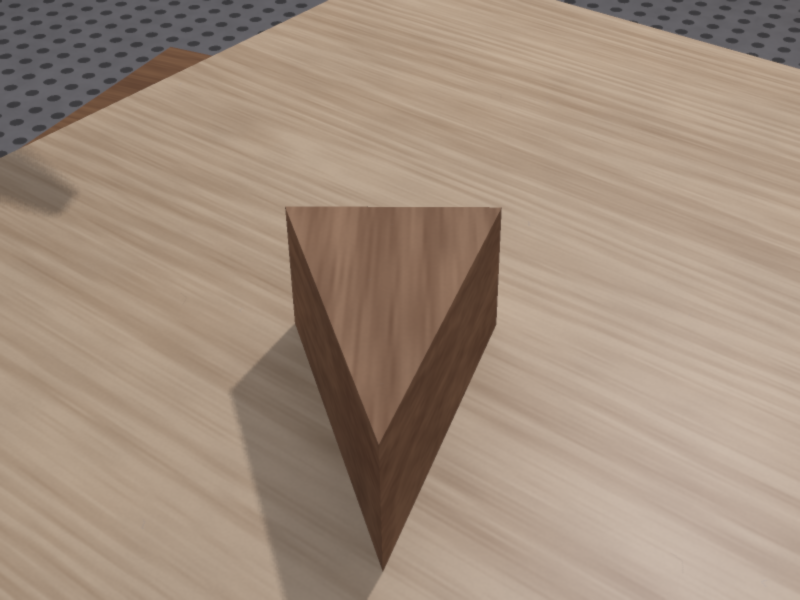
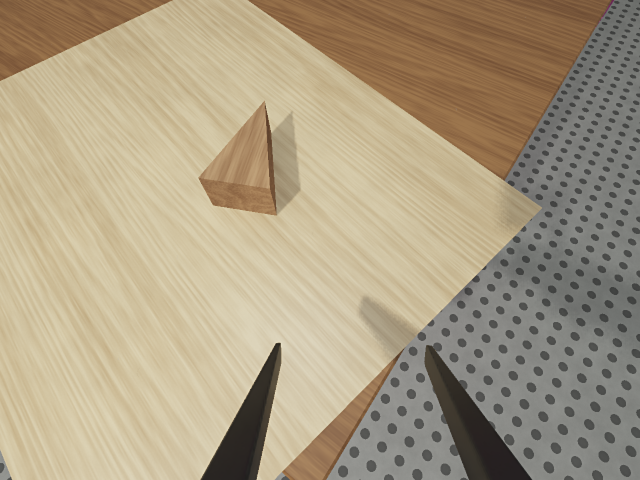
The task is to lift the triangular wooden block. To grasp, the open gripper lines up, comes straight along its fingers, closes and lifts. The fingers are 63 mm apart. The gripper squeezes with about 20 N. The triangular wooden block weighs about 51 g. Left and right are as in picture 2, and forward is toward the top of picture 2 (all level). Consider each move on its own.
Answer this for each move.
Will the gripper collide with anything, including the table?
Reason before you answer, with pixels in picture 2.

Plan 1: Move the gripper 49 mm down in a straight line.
Path of the gripper's tip: [352, 352] to [347, 367]
Height above the table: 83 mm to 33 mm
Nothing is in the way.
Answer: No

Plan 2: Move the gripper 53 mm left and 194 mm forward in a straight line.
Path of the gripper's tip: [352, 352] to [264, 62]
Height above the table: 83 mm to 83 mm
Nothing is in the way.
Answer: No

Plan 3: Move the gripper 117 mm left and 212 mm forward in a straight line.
Path of the gripper's tip: [352, 352] to [176, 48]
Height above the table: 83 mm to 83 mm
Nothing is in the way.
Answer: No
